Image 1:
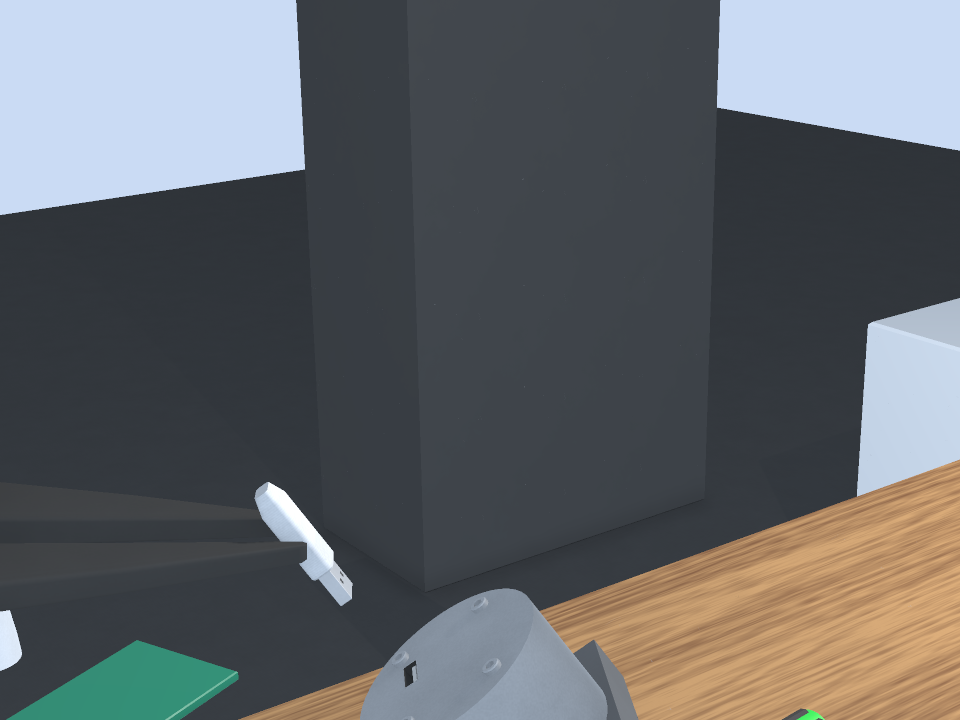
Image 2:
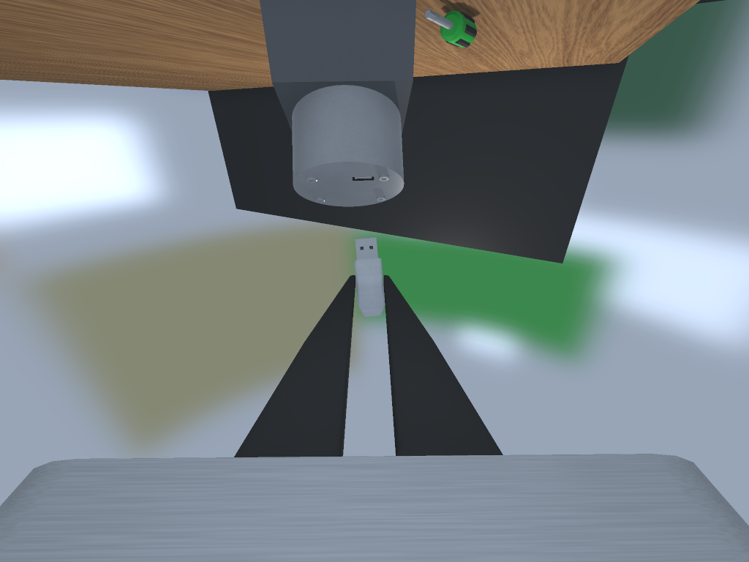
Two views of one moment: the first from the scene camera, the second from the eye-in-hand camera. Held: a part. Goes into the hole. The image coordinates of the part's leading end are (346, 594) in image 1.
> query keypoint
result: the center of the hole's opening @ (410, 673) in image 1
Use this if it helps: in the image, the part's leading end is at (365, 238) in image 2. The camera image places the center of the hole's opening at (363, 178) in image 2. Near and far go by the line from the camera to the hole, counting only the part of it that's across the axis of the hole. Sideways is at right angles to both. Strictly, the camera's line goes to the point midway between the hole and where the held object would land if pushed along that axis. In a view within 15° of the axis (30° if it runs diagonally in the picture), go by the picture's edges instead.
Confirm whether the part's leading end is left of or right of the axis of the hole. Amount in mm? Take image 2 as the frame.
0.1 mm right

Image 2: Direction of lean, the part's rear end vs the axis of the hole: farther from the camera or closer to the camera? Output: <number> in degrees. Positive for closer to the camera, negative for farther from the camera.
-0.2

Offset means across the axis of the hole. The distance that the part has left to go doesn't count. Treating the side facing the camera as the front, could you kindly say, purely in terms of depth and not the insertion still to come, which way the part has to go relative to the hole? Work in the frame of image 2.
Toward the front

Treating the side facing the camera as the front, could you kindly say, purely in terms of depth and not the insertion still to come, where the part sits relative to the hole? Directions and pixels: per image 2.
Behind it

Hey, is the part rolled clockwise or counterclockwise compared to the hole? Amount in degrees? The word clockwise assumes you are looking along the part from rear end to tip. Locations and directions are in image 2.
0.8° counterclockwise

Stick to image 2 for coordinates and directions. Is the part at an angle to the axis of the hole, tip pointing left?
yes
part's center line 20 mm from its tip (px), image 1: (308, 547)
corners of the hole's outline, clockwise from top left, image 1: (403, 668), (415, 660), (418, 679), (405, 688)
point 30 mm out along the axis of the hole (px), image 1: (354, 607)
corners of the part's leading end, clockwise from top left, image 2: (354, 238), (376, 237), (376, 238), (355, 240)
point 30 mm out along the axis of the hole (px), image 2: (365, 229)
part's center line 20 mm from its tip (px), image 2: (368, 273)
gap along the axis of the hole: 35.0 mm
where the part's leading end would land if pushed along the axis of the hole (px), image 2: (363, 179)
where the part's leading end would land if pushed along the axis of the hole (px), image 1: (412, 672)

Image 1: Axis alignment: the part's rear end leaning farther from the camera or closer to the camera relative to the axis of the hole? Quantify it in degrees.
2.9° farther

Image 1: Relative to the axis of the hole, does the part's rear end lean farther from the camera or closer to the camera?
farther
